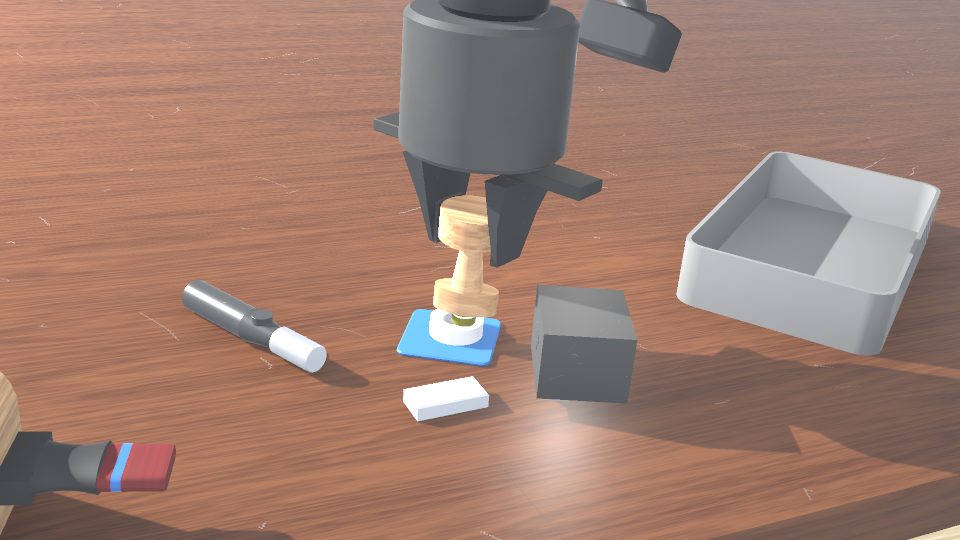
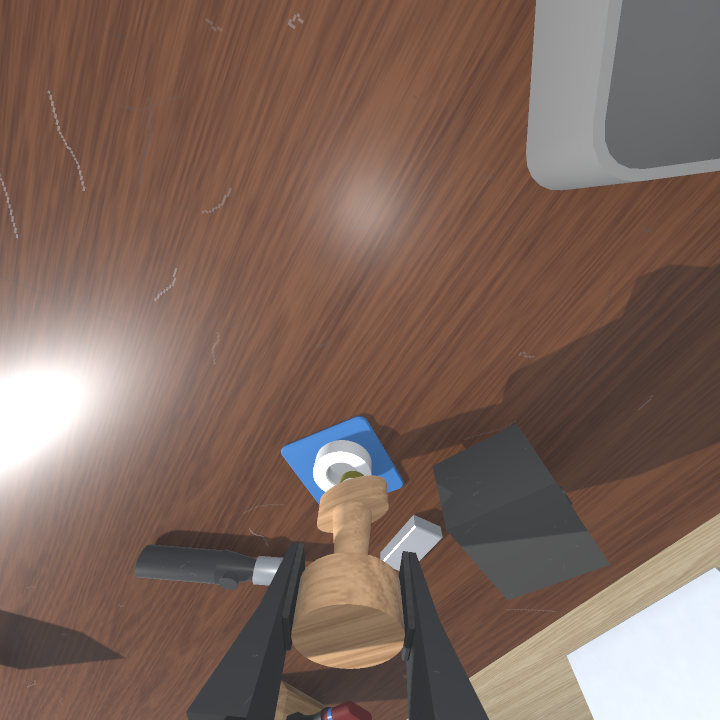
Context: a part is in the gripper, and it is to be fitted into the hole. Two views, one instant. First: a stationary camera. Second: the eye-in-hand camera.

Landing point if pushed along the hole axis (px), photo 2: (353, 478)

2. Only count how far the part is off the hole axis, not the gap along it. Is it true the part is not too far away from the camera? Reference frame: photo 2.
No

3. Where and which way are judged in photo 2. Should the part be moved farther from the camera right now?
No
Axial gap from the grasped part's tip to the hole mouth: 1.2 mm
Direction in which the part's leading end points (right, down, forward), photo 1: [-0.11, 0.88, 0.46]
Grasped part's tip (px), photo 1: (463, 320)
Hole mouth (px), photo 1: (456, 318)
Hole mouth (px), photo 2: (342, 475)
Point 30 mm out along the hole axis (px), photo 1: (460, 264)
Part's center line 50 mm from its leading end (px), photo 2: (349, 599)
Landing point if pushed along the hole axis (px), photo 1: (463, 322)
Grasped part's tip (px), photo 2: (353, 480)
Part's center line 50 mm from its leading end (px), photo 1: (473, 229)
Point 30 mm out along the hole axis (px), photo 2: (334, 533)
